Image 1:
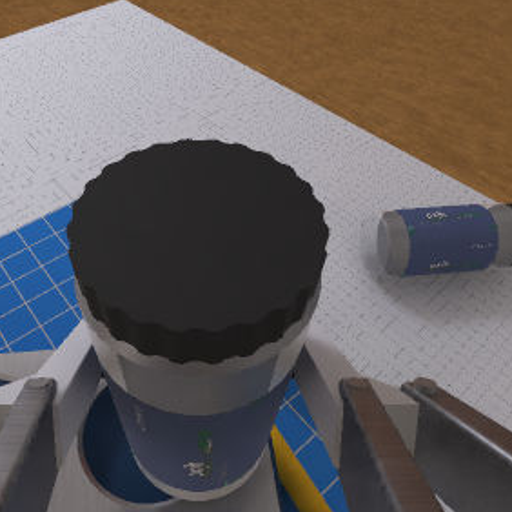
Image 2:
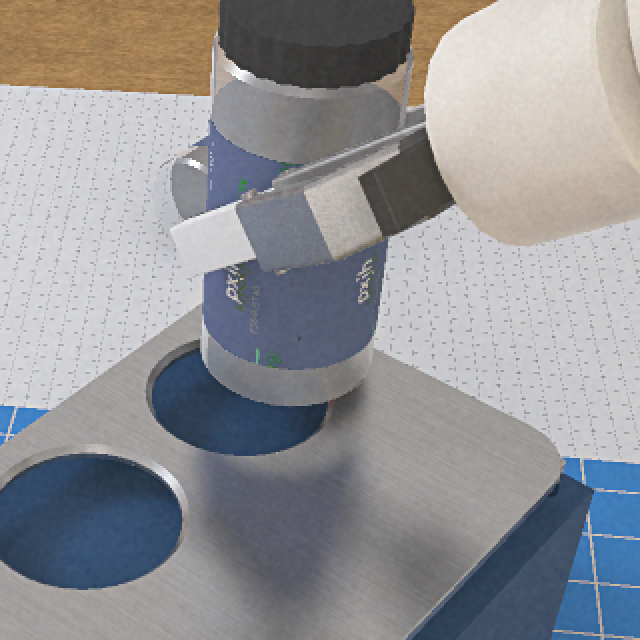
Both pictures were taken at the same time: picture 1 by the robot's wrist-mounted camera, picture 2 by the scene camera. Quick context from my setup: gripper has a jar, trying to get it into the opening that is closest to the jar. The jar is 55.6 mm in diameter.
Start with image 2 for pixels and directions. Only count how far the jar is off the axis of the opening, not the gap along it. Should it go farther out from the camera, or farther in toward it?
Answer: Farther in toward the camera, 14.5 mm.
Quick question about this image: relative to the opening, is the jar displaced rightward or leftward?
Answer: It's displaced rightward.
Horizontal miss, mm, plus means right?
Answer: 13.9 mm
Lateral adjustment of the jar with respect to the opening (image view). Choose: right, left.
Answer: Left
